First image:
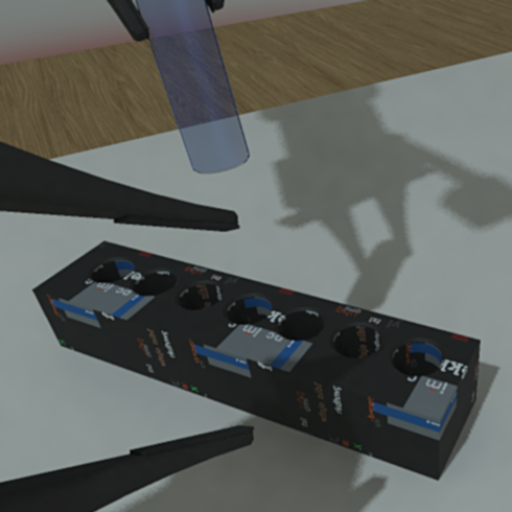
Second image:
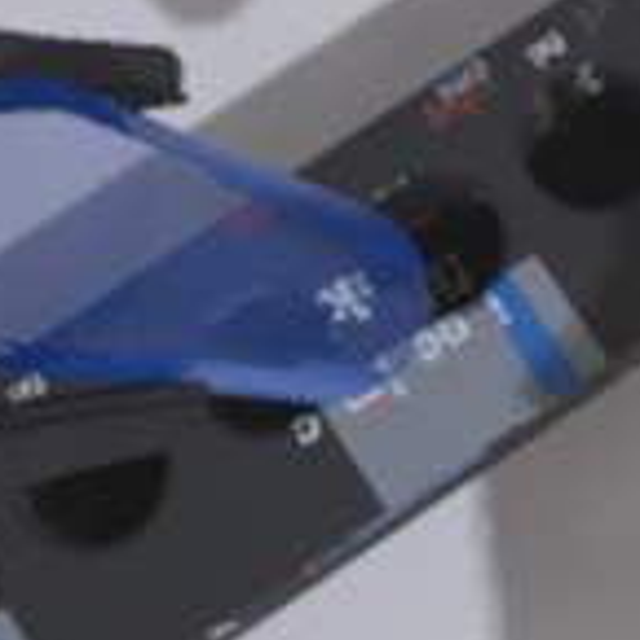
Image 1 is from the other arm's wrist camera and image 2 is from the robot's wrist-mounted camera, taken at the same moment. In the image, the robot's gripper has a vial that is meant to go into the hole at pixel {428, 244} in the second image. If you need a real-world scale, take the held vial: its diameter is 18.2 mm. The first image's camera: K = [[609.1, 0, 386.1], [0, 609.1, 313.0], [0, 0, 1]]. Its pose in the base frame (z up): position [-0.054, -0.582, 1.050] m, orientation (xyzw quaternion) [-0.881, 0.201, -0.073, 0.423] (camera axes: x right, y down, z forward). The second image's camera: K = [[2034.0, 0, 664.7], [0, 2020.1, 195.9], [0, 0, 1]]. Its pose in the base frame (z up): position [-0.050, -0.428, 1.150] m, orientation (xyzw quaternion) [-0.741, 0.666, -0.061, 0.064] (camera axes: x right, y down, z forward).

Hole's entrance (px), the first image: [300, 323]
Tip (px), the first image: [222, 164]
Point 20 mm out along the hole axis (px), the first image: [293, 283]
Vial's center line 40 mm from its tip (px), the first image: [179, 26]
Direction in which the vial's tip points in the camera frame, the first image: [0.16, 0.84, 0.53]
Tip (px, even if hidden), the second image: [334, 303]
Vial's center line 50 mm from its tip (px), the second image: [94, 242]
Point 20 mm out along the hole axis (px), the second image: [409, 219]
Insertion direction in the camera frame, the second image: [-0.01, 0.18, 0.98]
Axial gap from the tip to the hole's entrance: 73.0 mm
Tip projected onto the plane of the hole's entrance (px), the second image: [424, 374]
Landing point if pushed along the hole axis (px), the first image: [261, 338]

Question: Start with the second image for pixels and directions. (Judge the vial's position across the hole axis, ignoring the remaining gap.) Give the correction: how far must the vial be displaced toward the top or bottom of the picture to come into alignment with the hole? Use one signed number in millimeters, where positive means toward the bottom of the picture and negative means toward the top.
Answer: -16.6 mm

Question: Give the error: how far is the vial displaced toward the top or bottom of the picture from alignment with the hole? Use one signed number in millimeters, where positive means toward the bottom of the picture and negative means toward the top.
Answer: +16.6 mm

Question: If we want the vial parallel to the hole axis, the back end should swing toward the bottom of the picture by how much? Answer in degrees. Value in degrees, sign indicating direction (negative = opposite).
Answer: -2.4

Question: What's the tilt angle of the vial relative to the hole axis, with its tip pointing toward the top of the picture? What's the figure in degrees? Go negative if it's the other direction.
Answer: +2.4

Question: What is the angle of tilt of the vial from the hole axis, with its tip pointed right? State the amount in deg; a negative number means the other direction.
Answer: +9.4

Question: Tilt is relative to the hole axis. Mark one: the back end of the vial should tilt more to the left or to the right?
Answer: right

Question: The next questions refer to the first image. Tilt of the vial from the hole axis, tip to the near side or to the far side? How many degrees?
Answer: Near side, 8.4°

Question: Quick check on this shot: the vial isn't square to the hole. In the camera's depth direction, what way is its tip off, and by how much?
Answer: Toward the camera, 8.4°

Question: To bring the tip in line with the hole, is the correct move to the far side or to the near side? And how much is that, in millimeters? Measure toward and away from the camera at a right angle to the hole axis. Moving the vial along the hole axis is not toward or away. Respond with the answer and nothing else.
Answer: Far side, 4.4 mm

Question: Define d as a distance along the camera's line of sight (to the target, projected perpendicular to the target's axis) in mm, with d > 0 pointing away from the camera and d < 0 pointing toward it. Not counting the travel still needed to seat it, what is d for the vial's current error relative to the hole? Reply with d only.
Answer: -4.4

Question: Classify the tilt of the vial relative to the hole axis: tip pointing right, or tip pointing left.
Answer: Right

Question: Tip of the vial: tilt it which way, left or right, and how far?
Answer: 4.9° to the left
